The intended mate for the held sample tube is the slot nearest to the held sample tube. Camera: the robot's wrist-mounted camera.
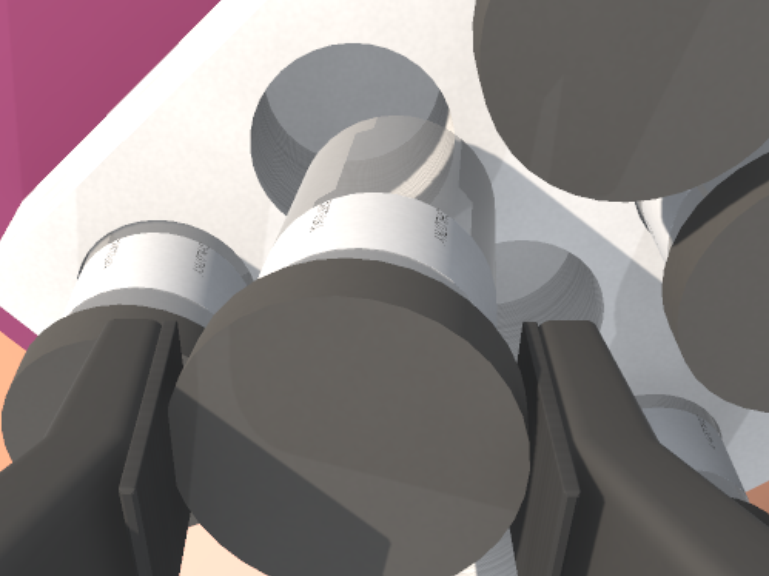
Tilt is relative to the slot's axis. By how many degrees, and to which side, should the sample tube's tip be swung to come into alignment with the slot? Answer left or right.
6 degrees, left
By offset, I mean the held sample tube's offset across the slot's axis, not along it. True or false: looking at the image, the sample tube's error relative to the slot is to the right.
True
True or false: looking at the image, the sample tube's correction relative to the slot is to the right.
False
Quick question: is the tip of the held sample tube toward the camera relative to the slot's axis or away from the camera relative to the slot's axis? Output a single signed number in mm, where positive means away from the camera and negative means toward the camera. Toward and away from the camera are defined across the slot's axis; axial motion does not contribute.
+8
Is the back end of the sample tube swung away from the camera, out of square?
No
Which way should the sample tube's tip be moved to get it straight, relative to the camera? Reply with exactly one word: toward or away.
toward
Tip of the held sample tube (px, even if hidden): [396, 211]
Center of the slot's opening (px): [352, 147]
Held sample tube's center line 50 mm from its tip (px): [352, 418]
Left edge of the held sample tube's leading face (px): [310, 212]
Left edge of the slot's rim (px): [250, 153]
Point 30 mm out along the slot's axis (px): [351, 266]
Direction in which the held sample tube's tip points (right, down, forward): [0.14, -0.56, 0.82]
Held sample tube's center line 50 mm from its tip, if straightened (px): [414, 465]
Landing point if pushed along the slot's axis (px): [395, 199]
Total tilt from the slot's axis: 9 degrees
